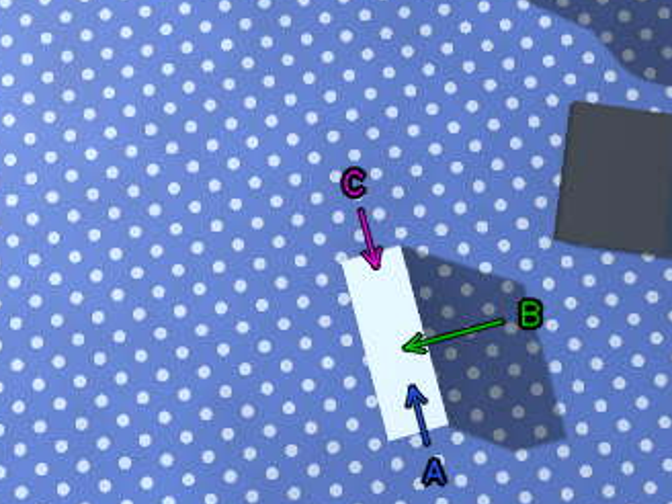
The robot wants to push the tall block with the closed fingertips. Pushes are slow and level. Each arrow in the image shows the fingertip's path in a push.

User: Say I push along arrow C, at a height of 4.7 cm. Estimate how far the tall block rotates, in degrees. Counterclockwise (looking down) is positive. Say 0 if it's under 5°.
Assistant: 0
